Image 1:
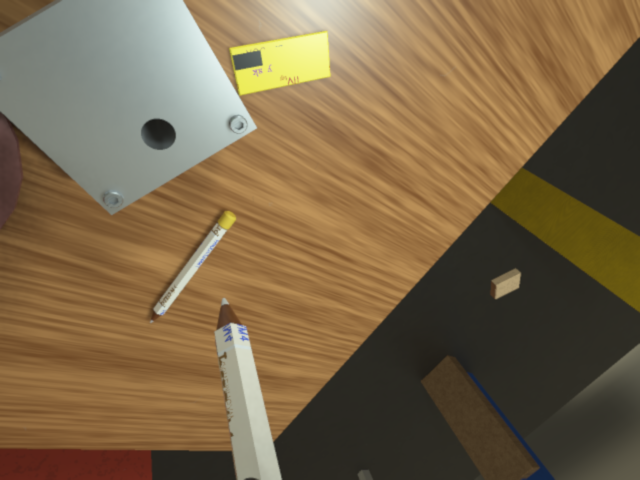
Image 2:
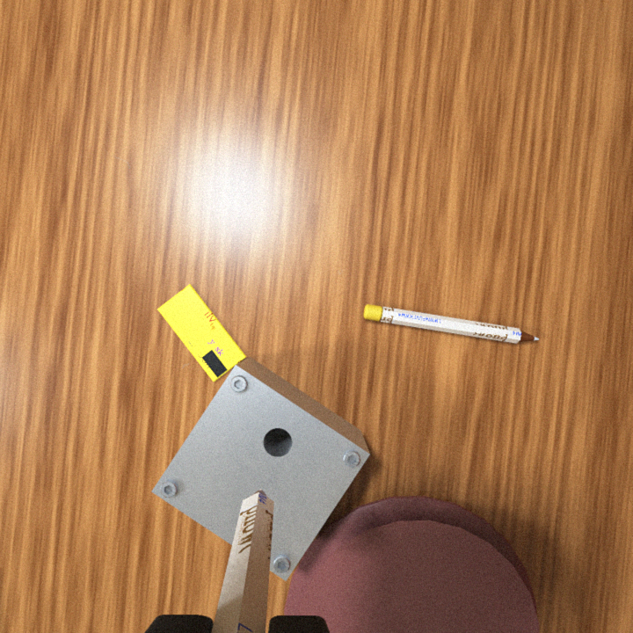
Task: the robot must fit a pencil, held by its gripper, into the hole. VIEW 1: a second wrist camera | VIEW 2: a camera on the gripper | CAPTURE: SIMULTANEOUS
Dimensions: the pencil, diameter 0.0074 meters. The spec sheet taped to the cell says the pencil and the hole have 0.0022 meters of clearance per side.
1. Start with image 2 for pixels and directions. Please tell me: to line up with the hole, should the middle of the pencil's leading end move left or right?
left

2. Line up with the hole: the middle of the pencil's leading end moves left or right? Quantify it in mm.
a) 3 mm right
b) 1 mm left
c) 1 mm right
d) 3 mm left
d

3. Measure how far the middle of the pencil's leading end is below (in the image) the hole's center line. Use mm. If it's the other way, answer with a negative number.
-12

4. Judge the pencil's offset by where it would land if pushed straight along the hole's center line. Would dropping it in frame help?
Yes

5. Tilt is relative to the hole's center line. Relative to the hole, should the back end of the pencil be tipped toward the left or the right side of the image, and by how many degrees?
Toward the left side, 4 degrees

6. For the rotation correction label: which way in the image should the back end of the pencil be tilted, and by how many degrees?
Left, 4°
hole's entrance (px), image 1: (158,134)
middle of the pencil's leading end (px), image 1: (223,299)
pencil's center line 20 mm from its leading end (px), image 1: (238,374)
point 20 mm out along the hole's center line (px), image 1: (161,157)
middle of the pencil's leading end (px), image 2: (260,490)
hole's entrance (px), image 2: (277,442)
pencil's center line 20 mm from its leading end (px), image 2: (254,532)
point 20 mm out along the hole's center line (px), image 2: (272,457)
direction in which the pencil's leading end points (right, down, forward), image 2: [-0.07, 0.00, 1.00]
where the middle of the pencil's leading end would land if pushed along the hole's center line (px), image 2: (285,413)
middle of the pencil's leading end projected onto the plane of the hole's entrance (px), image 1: (186,154)

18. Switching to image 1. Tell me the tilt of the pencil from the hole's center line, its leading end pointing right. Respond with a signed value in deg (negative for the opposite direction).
2
